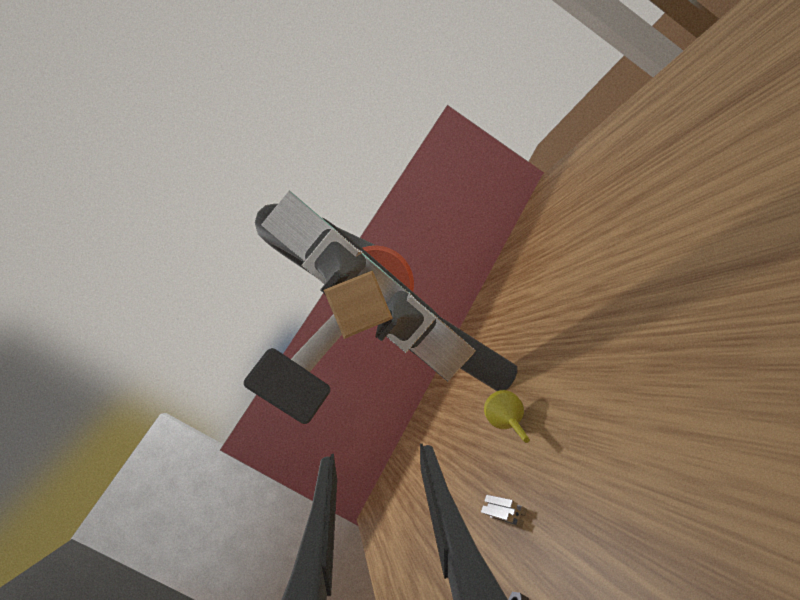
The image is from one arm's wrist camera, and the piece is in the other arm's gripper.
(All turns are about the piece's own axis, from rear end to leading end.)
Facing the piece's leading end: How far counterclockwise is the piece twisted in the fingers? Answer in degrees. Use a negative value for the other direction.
-27
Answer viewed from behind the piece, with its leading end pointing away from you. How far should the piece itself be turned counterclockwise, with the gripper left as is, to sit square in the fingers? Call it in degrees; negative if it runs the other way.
-27
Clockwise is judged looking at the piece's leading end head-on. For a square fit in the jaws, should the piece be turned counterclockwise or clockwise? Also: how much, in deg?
Counterclockwise, 27°
